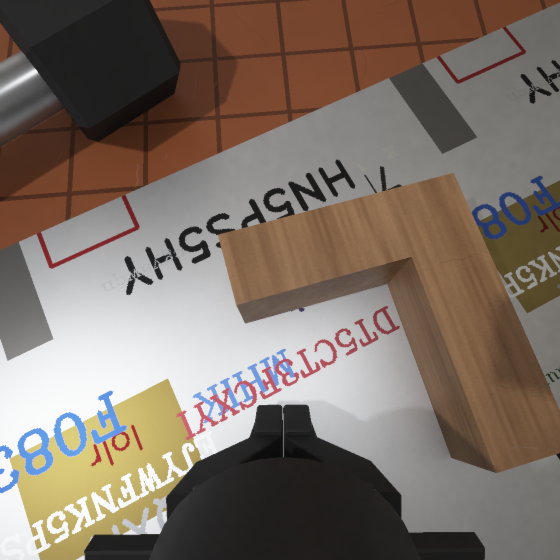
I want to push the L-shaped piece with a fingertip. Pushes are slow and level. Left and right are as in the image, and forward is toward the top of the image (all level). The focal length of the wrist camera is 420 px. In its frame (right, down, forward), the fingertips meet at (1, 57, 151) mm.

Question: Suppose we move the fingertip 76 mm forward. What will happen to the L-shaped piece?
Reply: It slides, and turns clockwise by about 35° (seen from above).

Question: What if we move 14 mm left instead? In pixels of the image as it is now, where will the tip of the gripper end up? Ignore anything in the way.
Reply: (244, 439)

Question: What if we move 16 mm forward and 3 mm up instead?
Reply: (283, 394)

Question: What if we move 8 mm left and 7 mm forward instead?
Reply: (262, 420)

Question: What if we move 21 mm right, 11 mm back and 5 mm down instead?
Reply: (341, 471)
